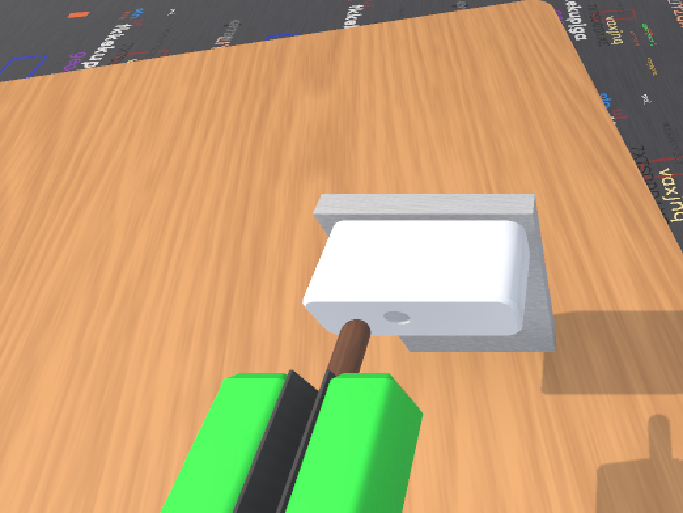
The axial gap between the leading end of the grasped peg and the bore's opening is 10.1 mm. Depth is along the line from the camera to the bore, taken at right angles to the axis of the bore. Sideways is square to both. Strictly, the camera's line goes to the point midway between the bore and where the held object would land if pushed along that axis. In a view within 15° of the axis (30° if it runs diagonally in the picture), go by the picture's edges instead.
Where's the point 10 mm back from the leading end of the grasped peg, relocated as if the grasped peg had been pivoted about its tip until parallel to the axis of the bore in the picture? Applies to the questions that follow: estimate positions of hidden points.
(344, 365)
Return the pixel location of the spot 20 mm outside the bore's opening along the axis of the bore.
(375, 395)
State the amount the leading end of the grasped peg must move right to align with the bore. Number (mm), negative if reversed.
7.5
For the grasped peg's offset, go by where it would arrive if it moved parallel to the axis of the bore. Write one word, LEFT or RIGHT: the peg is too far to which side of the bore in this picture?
LEFT
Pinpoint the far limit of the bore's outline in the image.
(395, 323)
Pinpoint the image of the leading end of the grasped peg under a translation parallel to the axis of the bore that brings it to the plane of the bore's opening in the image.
(372, 281)
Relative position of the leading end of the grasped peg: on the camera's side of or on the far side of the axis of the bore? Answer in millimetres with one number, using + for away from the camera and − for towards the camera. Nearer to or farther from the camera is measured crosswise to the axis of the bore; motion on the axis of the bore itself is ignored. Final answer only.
-15.1
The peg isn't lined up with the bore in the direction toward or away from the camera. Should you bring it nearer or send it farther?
Farther
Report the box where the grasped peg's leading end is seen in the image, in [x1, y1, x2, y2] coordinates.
[352, 318, 366, 324]
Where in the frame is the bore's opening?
(397, 317)
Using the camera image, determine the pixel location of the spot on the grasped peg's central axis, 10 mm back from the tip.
(344, 365)
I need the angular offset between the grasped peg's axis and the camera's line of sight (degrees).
65
